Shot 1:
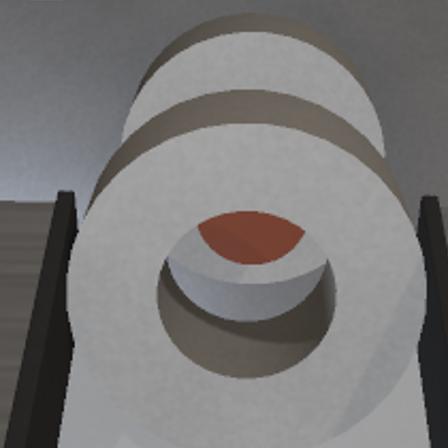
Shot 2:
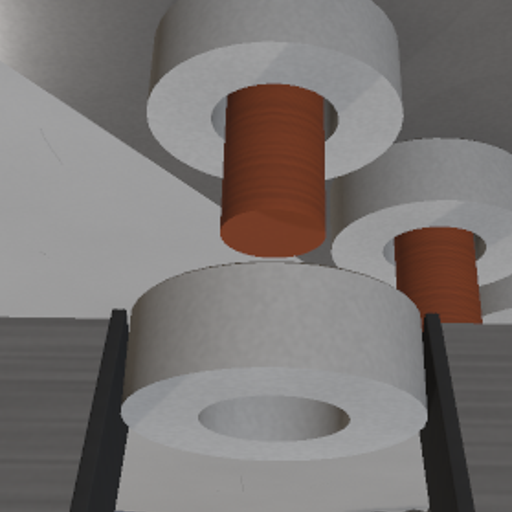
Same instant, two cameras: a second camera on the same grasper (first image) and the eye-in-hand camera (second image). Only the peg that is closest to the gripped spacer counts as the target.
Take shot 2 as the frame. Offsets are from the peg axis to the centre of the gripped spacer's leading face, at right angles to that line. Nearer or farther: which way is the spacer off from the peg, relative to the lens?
Farther
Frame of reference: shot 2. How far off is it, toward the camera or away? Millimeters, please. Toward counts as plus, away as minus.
-1 mm
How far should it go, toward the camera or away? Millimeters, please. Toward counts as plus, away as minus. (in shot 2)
+1 mm
